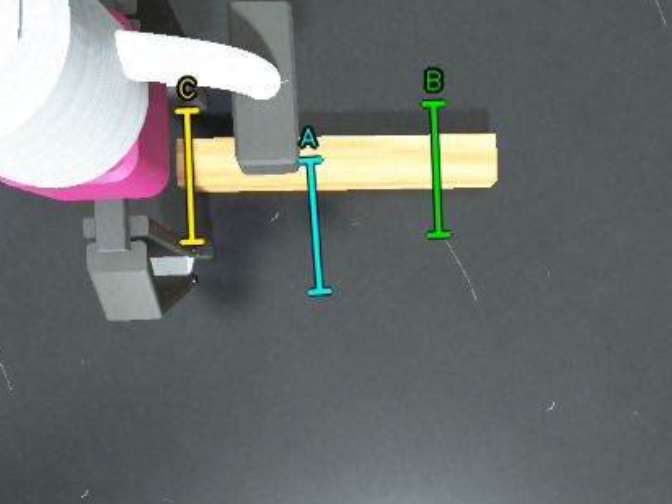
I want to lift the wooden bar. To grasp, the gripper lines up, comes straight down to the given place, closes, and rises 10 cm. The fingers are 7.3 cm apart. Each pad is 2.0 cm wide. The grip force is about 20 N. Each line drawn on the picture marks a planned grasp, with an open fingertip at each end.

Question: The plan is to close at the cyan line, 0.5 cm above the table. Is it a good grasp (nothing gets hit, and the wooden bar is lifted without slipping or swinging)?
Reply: No.
